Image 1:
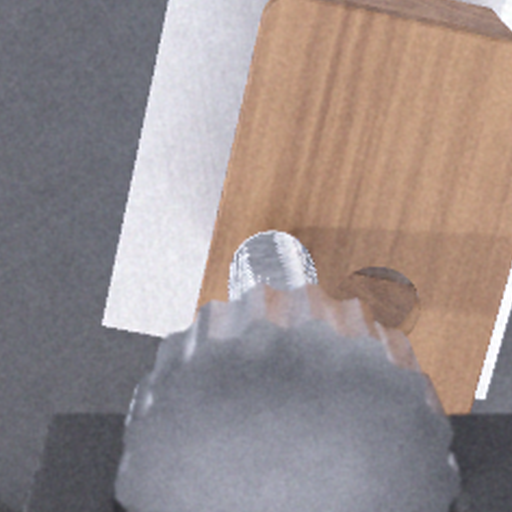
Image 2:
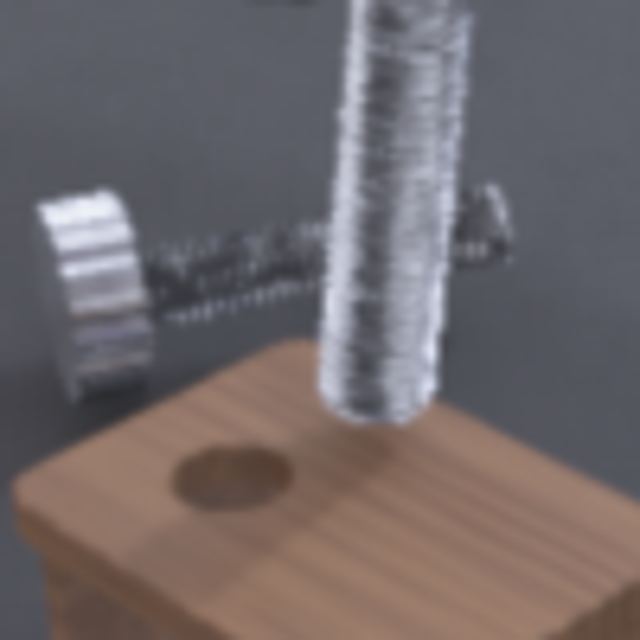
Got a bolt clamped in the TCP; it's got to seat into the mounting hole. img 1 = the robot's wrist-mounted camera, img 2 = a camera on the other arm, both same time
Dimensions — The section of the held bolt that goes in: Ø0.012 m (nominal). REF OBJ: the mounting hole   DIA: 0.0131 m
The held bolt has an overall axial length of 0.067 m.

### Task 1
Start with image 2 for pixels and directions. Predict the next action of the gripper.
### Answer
Swing the bolt's tail end 7° left and 6° away from the camera, pivoting on its tip. Shift the bolt 15.5 mm left and 7.2 mm towards the camera. Then slide it straight in.
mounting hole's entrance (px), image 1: (375, 308)
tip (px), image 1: (272, 270)
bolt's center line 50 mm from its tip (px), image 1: (282, 408)
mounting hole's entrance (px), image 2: (231, 477)
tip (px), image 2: (374, 395)
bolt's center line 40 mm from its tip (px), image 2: (406, 69)
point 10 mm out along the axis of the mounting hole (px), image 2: (224, 395)
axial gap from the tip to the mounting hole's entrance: 4.4 mm
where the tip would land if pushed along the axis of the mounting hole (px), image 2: (375, 430)
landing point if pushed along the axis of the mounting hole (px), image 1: (271, 257)
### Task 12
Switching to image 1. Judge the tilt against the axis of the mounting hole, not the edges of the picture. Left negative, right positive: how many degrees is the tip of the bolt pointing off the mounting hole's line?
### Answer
-2°
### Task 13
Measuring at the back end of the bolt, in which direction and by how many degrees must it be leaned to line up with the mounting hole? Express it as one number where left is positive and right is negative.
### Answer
+2°
